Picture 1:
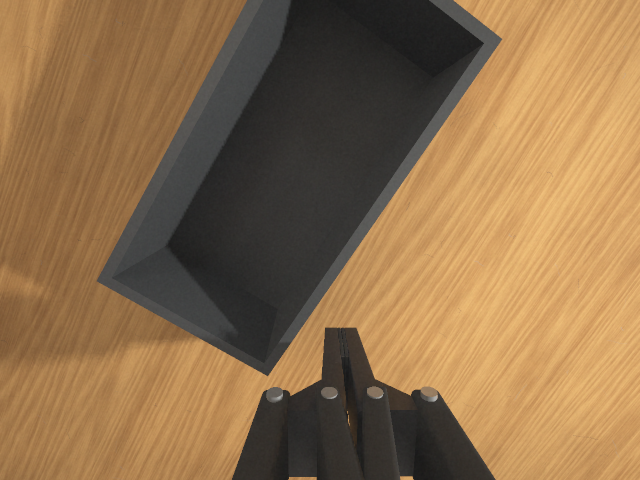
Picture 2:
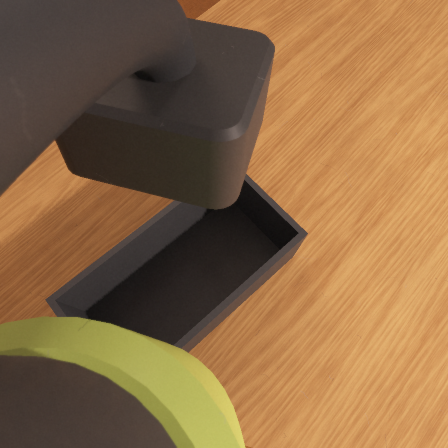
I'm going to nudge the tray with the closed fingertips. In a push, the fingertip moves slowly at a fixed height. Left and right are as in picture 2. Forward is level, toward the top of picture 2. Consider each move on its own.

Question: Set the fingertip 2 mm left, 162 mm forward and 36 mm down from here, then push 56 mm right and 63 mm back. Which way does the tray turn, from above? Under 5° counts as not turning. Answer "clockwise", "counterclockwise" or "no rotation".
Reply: clockwise

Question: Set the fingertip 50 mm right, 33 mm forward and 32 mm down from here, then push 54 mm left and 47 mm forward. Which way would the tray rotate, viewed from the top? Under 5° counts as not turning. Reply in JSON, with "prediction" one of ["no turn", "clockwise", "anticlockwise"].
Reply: {"prediction": "no turn"}

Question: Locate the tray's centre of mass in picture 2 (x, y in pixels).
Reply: (186, 277)

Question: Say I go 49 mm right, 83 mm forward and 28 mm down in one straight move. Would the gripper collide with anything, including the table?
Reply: Yes.
